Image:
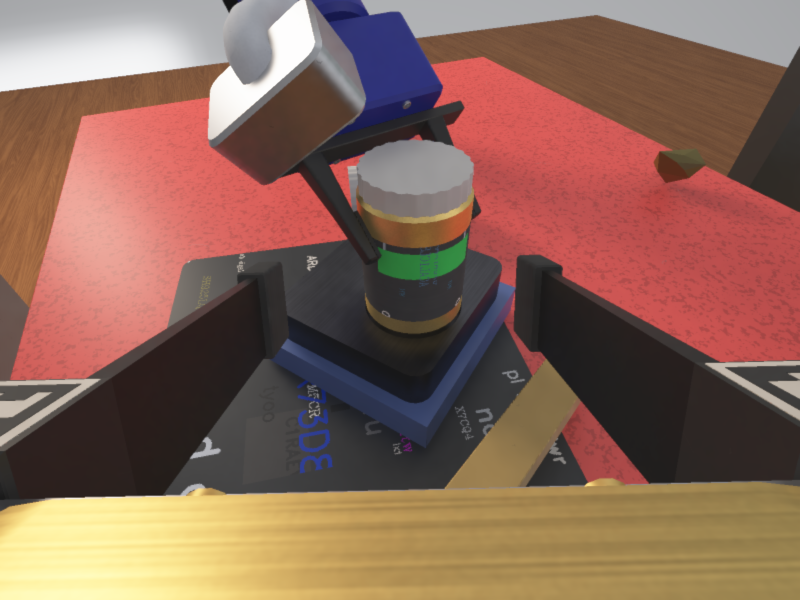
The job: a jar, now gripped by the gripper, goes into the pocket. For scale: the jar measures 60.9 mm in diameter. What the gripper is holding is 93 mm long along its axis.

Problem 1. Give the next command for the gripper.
It's lined up and straight, so slide it straight in.
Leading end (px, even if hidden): (413,300)
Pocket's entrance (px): (413,302)
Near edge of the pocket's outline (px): (412,338)
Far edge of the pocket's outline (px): (413,271)
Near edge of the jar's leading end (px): (412,333)
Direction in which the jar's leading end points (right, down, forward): [0.01, 0.72, 0.69]
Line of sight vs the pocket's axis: 45.7°
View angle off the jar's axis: 46.0°
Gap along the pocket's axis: 1.8 mm
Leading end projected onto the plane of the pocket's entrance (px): (413,302)
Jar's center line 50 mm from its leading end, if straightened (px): (414,236)
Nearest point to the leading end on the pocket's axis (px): (413,300)
